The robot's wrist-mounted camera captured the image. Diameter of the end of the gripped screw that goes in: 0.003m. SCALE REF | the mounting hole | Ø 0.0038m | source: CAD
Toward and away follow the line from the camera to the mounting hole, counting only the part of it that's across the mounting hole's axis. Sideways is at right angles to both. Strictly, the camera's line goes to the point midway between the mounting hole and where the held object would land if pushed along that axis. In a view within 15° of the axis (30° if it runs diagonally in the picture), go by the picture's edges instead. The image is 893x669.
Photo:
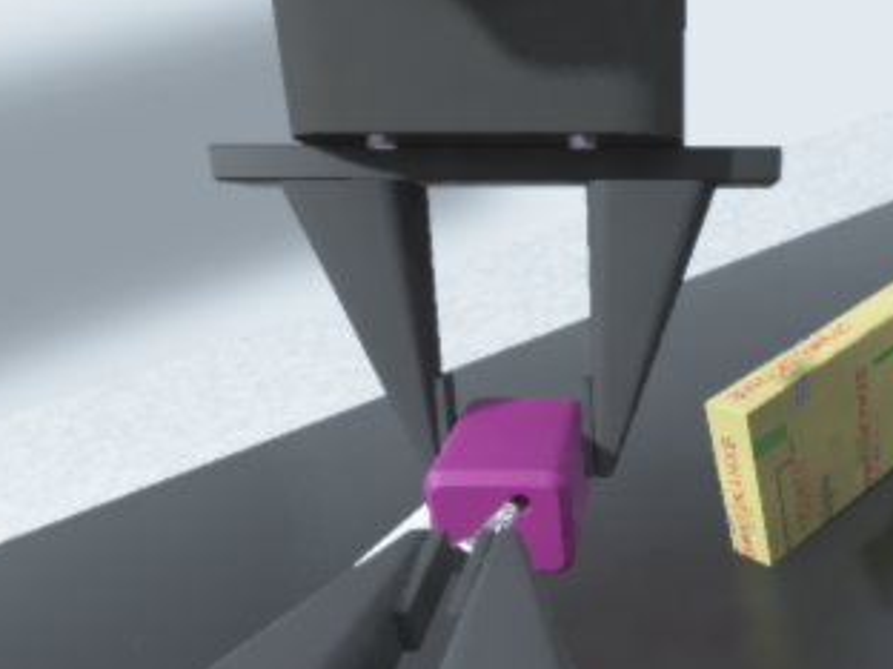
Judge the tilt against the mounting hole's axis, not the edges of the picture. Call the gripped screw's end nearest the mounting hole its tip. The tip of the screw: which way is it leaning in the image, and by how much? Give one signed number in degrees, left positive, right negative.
-10°
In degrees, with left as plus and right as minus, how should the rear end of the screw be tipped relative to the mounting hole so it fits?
-10°
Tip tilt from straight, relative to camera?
10° away from the camera.
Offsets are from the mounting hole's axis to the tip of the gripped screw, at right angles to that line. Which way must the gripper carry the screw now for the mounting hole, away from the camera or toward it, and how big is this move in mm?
Away from the camera, 3 mm.
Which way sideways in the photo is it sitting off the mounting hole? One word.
left
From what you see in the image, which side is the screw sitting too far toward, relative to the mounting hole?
The left
